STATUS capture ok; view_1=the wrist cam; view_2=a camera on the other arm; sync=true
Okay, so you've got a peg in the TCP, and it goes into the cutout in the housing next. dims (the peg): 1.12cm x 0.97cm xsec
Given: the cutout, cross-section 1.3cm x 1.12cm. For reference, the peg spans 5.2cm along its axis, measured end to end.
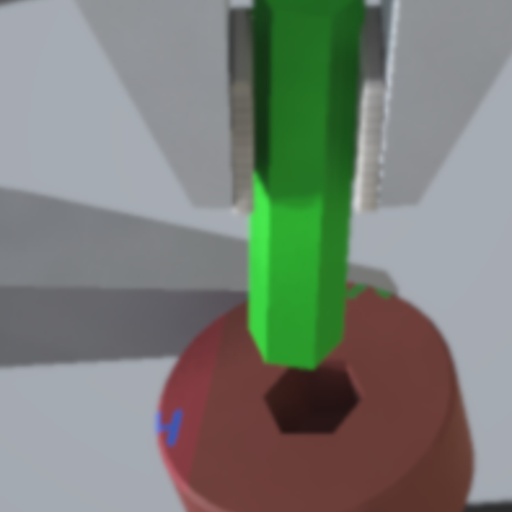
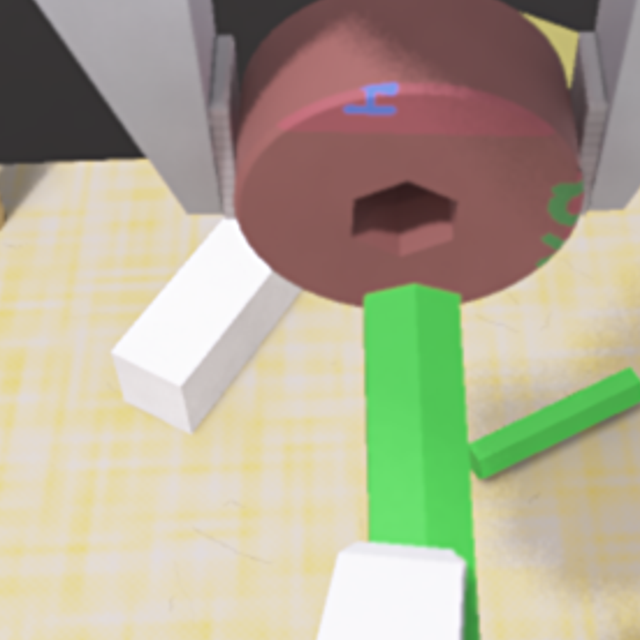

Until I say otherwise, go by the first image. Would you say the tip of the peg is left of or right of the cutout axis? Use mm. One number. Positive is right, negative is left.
0.3
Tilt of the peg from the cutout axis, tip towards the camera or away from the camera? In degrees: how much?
away, 4°
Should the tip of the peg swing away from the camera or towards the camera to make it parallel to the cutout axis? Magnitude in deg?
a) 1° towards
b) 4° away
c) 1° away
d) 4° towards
d
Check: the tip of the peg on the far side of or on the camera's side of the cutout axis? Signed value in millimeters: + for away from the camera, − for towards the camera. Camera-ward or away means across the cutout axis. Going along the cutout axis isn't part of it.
0.3
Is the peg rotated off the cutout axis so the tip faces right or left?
left
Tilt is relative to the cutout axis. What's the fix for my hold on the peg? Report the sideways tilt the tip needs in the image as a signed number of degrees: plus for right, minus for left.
13°
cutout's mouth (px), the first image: (313, 396)
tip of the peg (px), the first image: (295, 333)
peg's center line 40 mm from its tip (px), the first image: (305, 77)
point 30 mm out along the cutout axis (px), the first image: (258, 228)
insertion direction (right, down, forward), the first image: [0.22, 0.72, 0.65]
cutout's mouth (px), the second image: (403, 219)
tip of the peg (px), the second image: (410, 305)
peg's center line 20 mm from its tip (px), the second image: (418, 497)
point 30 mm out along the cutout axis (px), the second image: (413, 463)
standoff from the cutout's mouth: 11.4 mm
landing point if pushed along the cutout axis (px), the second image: (407, 220)
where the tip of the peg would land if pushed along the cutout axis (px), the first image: (315, 393)
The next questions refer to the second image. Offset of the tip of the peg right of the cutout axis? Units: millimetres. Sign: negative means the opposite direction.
0.4
